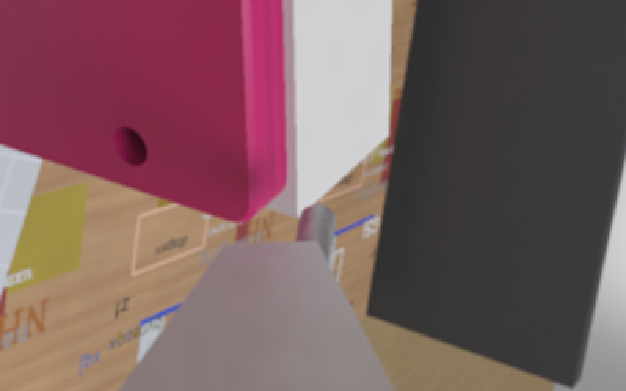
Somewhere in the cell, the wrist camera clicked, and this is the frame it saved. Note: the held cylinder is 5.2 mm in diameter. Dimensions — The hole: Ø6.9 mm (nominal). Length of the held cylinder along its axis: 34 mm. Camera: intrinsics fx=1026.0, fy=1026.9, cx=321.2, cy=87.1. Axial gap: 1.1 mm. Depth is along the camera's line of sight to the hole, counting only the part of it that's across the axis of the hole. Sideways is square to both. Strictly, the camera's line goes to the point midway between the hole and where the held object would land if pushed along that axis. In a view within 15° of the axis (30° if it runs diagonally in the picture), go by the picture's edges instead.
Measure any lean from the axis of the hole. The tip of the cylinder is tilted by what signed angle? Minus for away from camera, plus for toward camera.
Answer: -18°
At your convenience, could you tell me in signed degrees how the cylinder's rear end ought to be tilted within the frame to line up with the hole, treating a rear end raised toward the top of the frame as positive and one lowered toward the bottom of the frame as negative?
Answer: +18°
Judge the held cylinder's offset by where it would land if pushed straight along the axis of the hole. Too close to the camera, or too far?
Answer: Too close.
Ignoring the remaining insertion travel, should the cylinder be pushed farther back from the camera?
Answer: Yes.
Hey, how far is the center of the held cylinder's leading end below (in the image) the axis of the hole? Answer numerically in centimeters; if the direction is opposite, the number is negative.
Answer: 2.55
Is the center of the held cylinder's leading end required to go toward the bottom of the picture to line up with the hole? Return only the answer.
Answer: no
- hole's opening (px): (130, 146)
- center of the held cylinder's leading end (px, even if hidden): (317, 218)
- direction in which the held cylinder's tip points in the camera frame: [0.09, -0.44, 0.89]
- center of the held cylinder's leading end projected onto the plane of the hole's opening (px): (321, 214)
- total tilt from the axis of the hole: 25 deg
